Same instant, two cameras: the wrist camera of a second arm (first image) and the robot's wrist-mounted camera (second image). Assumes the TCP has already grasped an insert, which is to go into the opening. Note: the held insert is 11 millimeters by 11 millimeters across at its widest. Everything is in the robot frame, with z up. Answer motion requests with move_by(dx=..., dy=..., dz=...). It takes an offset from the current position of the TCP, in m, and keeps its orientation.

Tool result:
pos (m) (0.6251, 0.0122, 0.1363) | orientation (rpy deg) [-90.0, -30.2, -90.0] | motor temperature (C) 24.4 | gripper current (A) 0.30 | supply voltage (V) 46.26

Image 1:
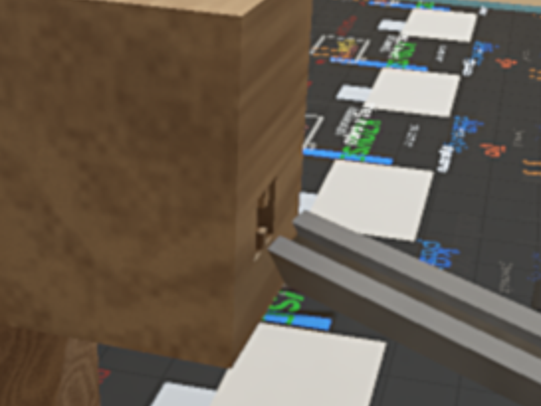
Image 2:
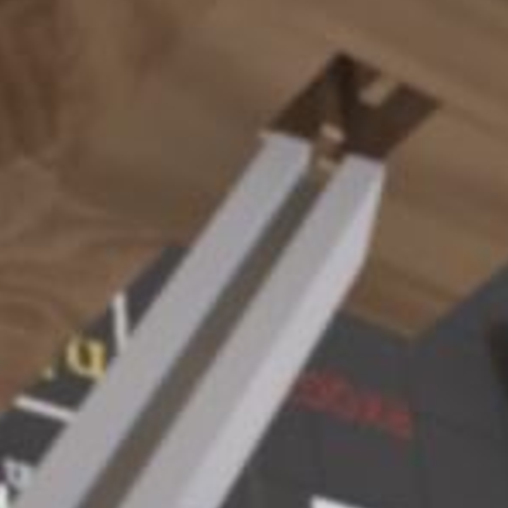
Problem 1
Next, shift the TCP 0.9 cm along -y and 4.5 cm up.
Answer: move_by(dx=0.0000, dy=-0.0090, dz=0.0450)
